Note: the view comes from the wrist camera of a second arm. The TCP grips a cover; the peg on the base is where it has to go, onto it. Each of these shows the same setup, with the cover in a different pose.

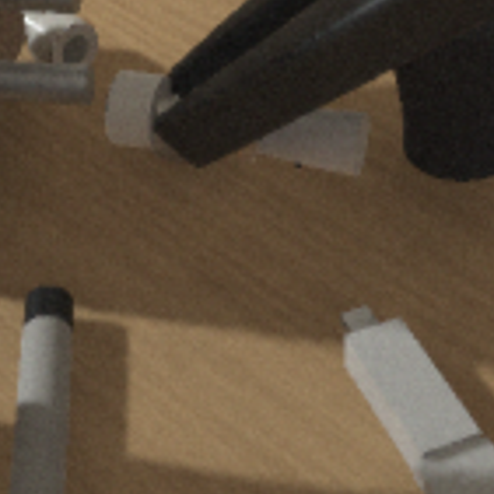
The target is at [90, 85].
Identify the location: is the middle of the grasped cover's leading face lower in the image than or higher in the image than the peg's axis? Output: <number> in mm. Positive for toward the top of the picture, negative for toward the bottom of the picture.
-3.8
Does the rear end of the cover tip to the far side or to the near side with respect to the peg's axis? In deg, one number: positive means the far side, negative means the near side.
-6.9
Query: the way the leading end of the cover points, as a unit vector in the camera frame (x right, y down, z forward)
[-0.96, -0.16, 0.22]

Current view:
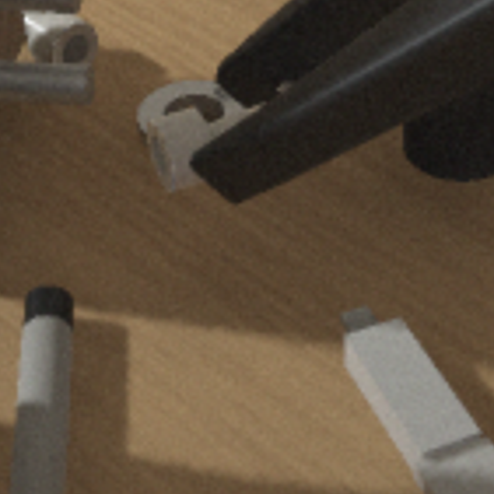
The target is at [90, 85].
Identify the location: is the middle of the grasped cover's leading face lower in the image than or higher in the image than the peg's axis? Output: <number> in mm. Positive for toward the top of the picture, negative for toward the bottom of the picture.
-12.7
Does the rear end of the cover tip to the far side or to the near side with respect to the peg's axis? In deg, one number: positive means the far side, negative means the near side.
+25.9
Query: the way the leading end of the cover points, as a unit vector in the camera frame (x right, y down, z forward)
[-0.91, 0.29, -0.30]

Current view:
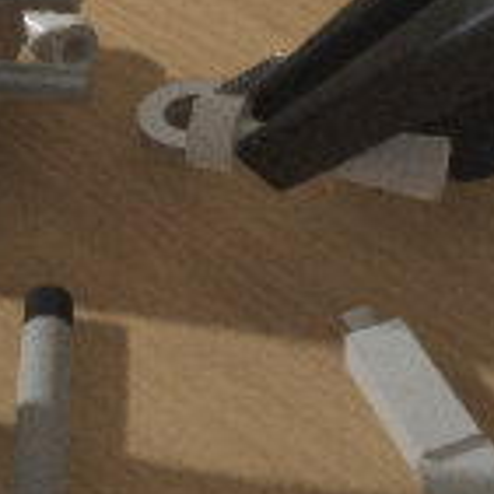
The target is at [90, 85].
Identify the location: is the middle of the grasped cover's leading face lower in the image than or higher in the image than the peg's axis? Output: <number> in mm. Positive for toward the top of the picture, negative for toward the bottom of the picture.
-7.4
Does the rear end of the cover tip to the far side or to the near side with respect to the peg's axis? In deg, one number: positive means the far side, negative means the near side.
-8.1
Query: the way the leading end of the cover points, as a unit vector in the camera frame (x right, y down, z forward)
[-0.96, -0.17, 0.23]

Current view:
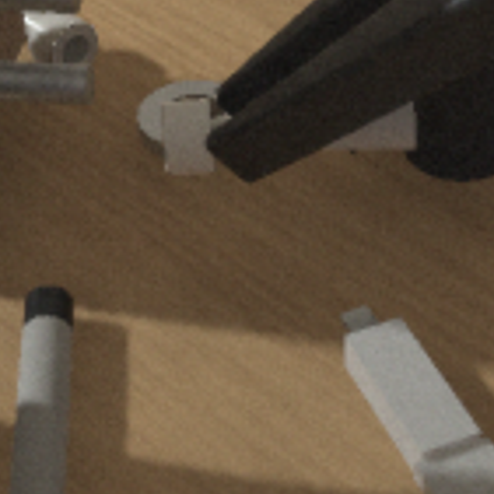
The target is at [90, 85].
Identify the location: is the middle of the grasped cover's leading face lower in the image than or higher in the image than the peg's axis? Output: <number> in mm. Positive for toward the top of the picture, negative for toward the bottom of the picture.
-9.5
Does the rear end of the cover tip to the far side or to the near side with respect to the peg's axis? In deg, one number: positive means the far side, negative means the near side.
+7.0
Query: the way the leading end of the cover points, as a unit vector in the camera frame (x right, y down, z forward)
[-1.00, 0.09, -0.01]

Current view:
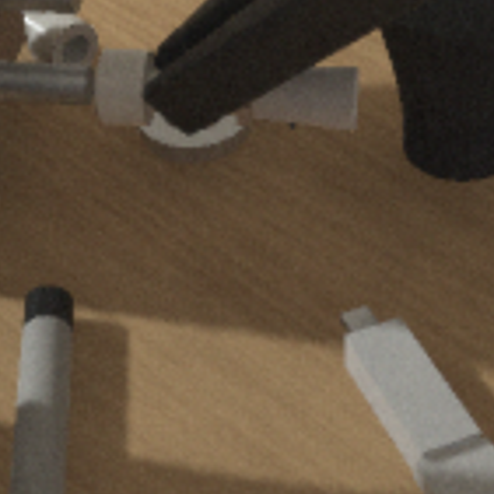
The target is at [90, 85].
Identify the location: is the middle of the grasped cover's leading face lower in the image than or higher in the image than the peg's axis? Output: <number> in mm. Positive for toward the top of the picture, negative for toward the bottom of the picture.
0.0
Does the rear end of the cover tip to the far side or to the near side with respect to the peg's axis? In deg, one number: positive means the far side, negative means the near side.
0.0
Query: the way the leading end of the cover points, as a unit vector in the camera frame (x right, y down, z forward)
[-0.99, -0.06, 0.11]

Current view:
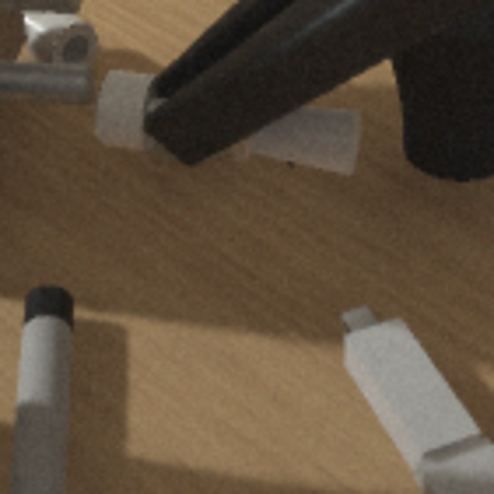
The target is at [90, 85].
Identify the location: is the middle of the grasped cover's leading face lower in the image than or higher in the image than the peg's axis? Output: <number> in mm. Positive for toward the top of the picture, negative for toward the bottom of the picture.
-3.9
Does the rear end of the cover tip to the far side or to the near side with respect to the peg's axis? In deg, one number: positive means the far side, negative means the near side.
-4.2
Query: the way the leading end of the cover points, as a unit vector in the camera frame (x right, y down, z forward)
[-0.97, -0.15, 0.17]

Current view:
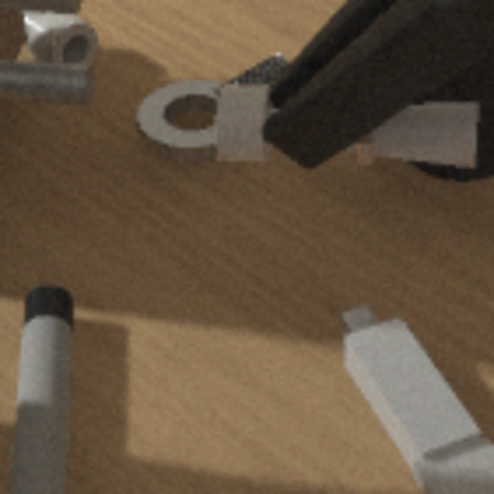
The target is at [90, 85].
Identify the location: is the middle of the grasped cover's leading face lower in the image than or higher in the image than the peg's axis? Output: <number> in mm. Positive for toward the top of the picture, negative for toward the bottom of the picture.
-5.7
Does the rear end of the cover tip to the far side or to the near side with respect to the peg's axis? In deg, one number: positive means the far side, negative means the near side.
0.0
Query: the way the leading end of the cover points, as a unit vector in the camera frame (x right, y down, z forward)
[-0.99, -0.06, 0.11]

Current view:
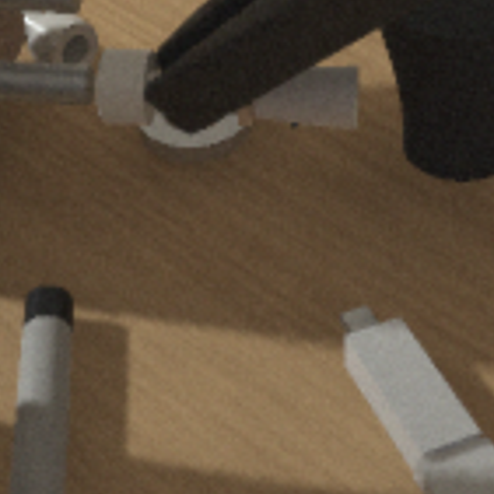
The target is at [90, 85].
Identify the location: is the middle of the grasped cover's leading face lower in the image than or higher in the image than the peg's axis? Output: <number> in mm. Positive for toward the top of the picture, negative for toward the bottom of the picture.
0.0
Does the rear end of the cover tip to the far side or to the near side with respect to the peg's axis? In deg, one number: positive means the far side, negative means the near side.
+0.1
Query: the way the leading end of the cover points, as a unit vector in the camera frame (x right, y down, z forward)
[-0.99, -0.06, 0.10]
